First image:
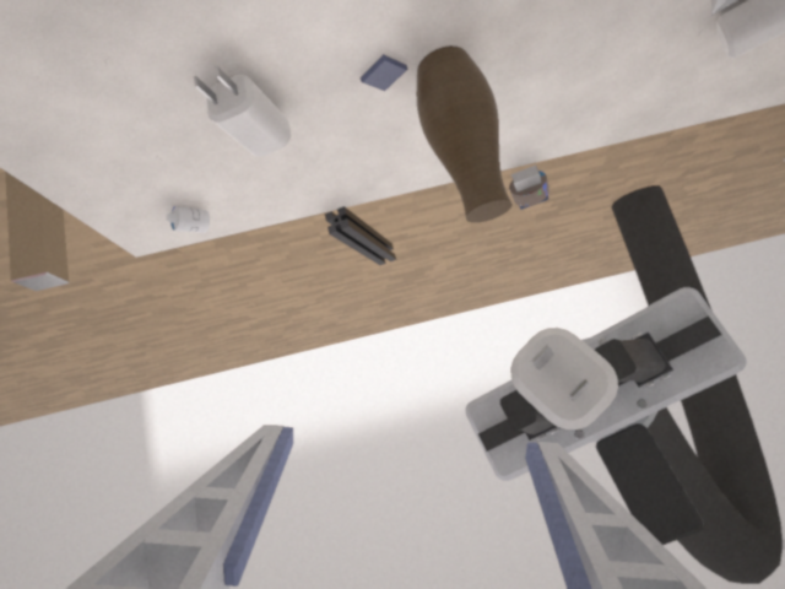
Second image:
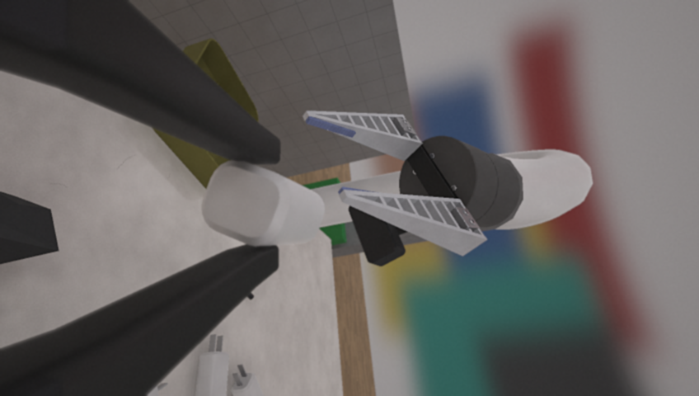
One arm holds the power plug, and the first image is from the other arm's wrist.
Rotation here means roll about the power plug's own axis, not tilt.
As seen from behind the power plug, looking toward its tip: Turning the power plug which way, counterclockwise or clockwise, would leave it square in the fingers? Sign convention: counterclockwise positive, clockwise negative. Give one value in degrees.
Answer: +19
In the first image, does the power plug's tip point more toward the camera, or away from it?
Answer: toward
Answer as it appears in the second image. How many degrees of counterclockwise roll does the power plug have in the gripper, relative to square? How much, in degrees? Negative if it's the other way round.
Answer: -19
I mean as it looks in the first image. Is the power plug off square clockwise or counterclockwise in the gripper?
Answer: counterclockwise
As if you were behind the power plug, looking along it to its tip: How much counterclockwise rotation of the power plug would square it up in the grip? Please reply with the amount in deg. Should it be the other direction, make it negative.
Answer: +19
